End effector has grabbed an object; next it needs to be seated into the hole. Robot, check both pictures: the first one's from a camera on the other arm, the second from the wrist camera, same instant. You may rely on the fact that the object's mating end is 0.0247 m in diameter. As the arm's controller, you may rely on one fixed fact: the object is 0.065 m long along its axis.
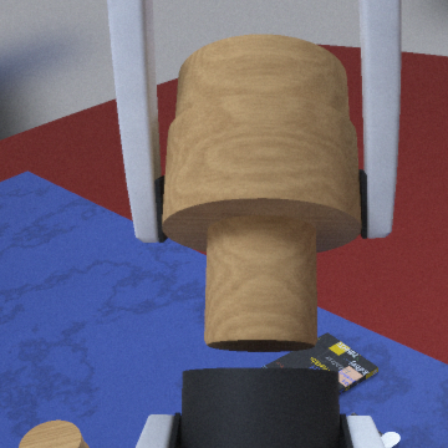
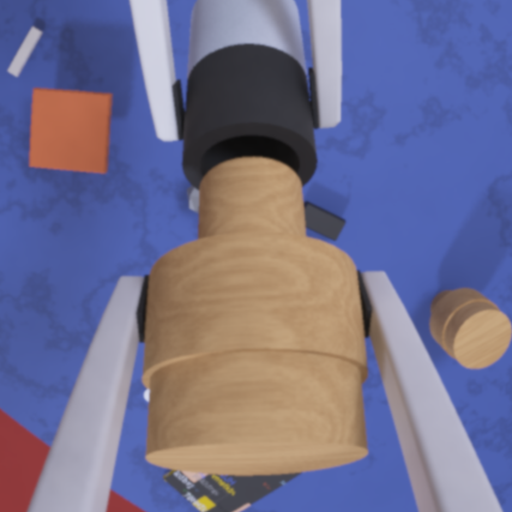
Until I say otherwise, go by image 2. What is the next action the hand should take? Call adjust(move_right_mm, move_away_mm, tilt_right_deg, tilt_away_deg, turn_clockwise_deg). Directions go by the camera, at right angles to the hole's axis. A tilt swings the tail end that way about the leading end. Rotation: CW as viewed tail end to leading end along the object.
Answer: adjust(0.0, 0.0, 0, 0, 0)
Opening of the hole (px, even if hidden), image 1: (260, 373)
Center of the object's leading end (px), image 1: (260, 346)
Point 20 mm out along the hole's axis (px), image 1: (261, 283)
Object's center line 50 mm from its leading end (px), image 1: (262, 136)
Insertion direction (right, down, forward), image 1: [-0.01, 0.95, -0.31]
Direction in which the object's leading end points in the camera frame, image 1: [-0.01, 0.95, -0.31]
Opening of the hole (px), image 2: (249, 166)
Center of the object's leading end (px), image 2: (250, 186)
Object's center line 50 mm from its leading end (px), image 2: (255, 388)
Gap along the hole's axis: 0.006 m
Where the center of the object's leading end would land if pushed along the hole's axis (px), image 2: (249, 166)
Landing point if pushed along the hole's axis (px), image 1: (260, 373)
